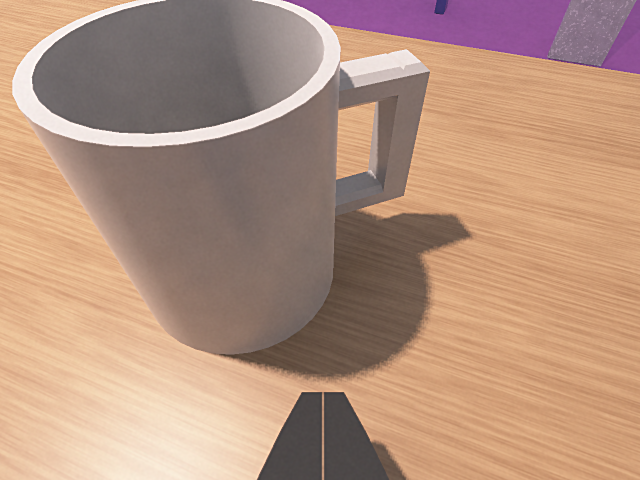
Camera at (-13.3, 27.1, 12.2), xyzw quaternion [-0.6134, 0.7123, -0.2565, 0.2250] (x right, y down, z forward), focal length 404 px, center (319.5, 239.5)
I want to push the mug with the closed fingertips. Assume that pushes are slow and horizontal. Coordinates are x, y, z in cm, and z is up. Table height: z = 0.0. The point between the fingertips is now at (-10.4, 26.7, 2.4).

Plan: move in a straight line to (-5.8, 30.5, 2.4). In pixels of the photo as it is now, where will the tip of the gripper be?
(174, 271)

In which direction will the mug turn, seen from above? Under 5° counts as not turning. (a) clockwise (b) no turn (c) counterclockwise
a
